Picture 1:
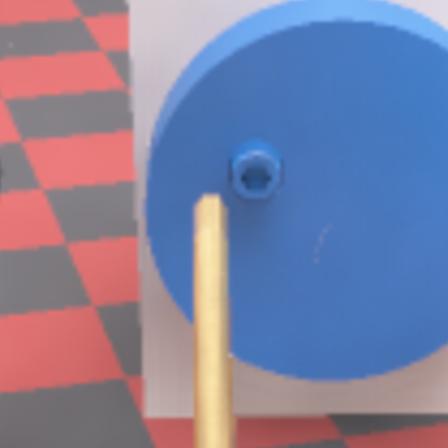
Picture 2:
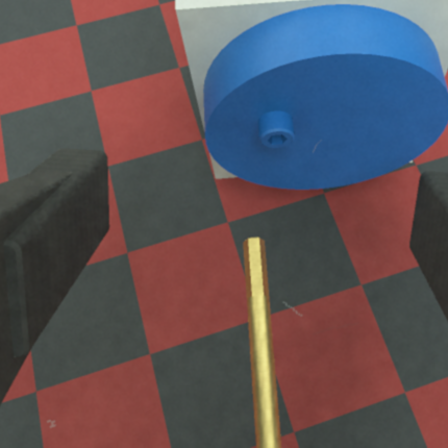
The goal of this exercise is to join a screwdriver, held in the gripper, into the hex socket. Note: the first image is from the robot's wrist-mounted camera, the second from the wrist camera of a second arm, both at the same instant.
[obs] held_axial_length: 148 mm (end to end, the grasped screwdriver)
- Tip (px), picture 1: [210, 208]
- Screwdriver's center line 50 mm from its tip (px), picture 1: [214, 417]
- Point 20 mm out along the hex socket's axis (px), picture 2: [287, 235]

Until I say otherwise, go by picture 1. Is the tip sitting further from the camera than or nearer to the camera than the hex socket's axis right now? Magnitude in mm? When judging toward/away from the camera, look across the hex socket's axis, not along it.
Nearer, 5 mm

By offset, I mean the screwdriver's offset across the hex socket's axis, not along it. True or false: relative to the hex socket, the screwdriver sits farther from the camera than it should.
False
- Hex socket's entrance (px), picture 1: [255, 178]
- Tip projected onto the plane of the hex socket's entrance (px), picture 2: [245, 127]
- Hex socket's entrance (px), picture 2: [277, 139]
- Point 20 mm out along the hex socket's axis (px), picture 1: [260, 241]
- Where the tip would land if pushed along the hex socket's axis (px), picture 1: [209, 139]
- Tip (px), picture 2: [253, 240]
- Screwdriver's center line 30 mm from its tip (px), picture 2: [267, 433]

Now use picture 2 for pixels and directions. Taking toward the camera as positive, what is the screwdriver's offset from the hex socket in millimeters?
5 mm

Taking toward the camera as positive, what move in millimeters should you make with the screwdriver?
-5 mm
